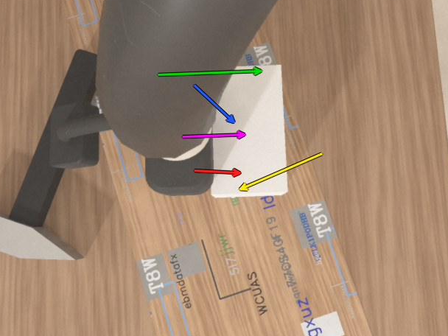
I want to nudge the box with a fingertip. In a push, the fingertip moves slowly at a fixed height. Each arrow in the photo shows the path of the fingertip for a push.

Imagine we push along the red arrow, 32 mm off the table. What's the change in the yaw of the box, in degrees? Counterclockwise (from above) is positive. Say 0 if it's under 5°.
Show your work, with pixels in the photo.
The push goes from (194, 170) to (239, 172).
In the photo, it goes mostly right.
The center of mass is at (246, 134).
The push's line passes below the center of mass.
Pushing right, below the center of mass, turns it counterclockwise.
Answer: 22
